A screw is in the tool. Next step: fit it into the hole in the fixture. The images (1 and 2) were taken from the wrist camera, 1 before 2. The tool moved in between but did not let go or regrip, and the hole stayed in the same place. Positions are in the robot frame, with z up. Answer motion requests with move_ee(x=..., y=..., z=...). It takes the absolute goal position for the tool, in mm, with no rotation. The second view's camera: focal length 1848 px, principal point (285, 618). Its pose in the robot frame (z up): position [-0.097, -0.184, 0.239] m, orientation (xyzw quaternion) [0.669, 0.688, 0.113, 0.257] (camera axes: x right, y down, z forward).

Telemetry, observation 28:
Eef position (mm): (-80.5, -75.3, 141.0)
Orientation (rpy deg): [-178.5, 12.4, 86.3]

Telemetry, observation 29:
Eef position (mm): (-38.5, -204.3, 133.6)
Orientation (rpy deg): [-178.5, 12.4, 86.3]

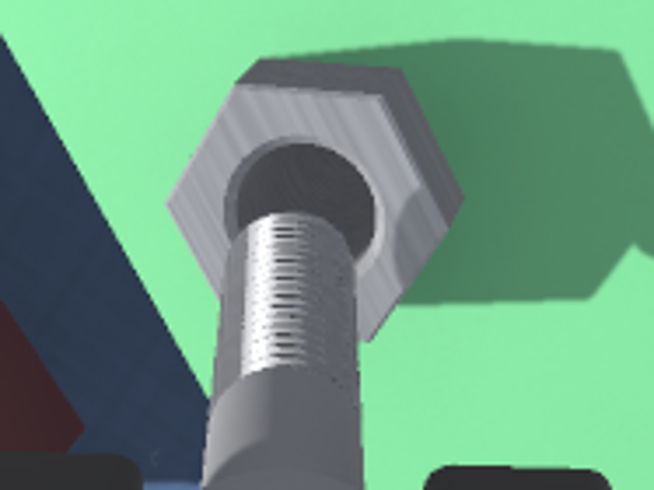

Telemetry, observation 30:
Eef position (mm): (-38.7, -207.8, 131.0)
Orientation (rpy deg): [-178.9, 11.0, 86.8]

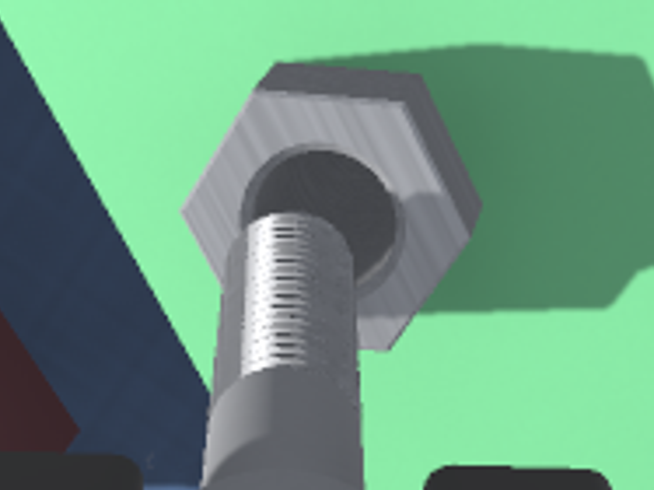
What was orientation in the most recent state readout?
[-178.9, 11.0, 86.8]

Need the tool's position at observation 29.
(-38.5, -204.3, 133.6)
